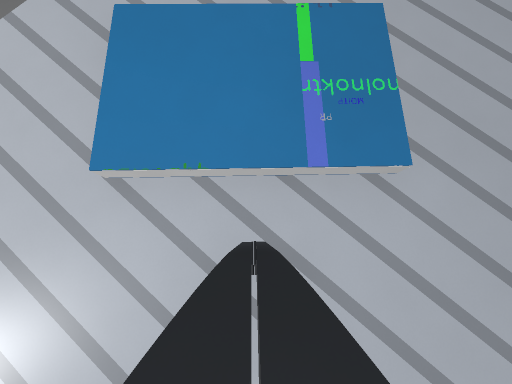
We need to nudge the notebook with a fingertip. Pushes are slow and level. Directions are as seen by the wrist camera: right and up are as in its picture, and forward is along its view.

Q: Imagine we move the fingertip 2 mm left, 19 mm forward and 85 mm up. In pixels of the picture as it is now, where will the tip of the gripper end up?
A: [250, 78]

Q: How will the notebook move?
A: It slides along with almost no turn.

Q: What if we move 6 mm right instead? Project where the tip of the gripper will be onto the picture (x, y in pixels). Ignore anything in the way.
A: [268, 245]

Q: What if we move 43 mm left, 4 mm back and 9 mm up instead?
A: [153, 227]
